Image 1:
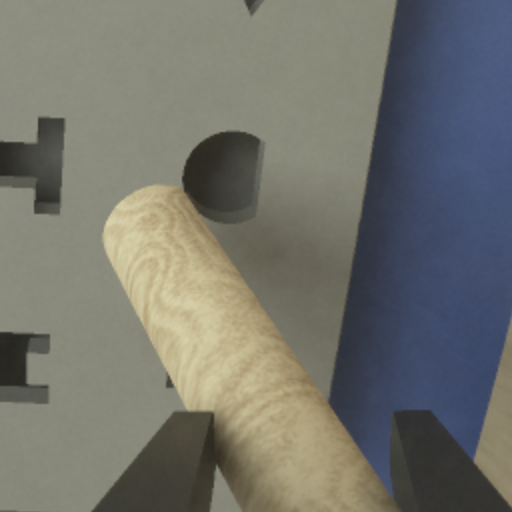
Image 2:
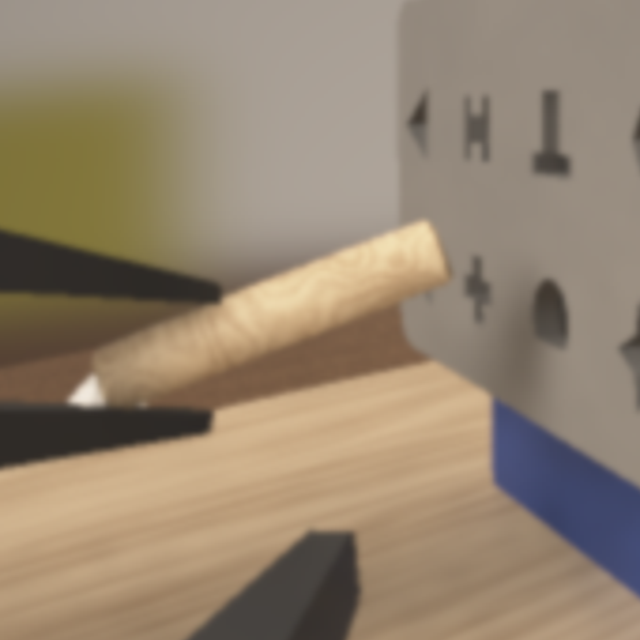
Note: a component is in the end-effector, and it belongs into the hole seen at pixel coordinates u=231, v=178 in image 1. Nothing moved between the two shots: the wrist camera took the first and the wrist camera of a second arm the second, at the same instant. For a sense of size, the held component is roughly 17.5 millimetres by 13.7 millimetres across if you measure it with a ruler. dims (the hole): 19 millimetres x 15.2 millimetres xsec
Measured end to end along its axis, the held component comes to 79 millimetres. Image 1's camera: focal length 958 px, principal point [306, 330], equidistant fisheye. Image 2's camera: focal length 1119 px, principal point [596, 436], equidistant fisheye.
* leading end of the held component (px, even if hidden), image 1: [151, 226]
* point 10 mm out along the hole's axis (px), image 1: [236, 195]
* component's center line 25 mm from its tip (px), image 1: [204, 315]
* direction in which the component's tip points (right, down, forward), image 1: [-0.43, -0.61, 0.67]
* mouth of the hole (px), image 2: [550, 320]
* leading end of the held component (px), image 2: [443, 257]
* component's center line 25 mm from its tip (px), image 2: [334, 298]
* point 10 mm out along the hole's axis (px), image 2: [509, 324]
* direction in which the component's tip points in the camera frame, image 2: [0.92, -0.36, 0.17]
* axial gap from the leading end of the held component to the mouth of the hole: 24.9 mm
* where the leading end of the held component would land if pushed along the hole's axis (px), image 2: [547, 249]
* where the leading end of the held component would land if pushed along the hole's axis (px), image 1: [148, 180]

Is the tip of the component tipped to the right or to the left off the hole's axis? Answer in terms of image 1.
left

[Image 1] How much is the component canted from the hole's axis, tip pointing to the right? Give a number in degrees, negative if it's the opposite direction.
-14

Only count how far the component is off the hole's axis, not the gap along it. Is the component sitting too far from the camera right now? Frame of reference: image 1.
No

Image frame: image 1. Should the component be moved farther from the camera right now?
Yes

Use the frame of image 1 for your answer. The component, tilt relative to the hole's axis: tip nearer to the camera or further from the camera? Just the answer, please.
nearer

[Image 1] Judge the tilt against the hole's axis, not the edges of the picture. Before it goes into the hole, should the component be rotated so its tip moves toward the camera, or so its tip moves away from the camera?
It should be rotated so its tip moves away from the camera.

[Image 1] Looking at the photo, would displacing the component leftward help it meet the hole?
No

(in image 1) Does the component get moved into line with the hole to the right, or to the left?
right

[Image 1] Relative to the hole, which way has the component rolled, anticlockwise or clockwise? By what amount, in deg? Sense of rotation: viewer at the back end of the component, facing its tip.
anticlockwise, 7°

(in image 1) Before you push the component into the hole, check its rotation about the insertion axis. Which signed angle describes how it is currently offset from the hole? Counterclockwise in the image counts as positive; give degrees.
+7°

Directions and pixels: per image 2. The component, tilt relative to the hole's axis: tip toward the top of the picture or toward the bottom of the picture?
up

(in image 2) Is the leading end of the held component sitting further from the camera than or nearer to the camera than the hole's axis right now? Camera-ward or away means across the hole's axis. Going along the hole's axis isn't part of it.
nearer

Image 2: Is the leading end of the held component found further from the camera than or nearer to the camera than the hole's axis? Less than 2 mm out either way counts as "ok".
ok

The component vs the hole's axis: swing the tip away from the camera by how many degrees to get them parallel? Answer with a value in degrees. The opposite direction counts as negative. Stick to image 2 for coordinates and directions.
14

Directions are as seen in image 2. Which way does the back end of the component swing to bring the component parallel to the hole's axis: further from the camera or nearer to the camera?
nearer
